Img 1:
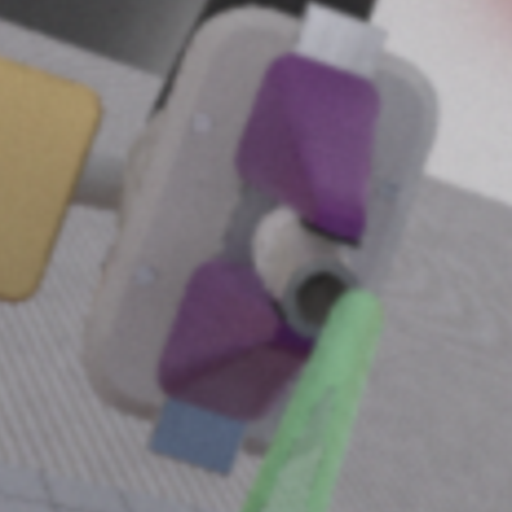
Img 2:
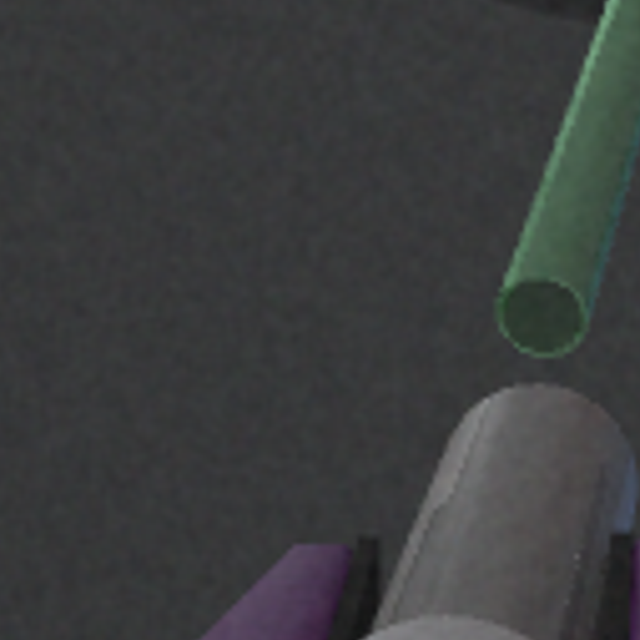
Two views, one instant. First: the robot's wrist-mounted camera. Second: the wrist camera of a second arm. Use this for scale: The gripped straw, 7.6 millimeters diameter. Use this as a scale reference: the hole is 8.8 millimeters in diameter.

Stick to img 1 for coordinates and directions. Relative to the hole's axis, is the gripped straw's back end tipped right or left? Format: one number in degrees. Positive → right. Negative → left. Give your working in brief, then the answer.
Tip at (358, 316)
50 mm back along its center line: (324, 405)
If it were straight, that would be at (413, 412)
The difference has a component of 87.7 px left
At about 8.56 px/mm, that's 87.7 / 8.56 = 10.2 mm
Its back end leans asin(10.2 / 50) = 12° that way, so its tip points right
Answer: -12
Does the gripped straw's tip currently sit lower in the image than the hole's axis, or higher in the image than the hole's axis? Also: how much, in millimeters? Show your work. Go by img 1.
Tip at (358, 316), hole at (322, 298)
Gap along the axis ≈ 29.8 mm
Pushed straight in, it lands at (334, 275)
Its miss has a component of 22.5 px up in the image
Scale that way ≈ 6.26 px/mm
Offset = 22.5 / 6.26 = 3.6 mm
Answer: 3.6 mm higher
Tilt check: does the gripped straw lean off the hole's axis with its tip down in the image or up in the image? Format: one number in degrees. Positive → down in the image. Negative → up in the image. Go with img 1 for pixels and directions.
1
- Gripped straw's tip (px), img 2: (541, 315)
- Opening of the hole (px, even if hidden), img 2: (539, 482)
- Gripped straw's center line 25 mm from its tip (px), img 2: (591, 162)
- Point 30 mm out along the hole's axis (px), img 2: (591, 308)
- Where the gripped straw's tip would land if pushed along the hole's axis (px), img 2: (478, 489)
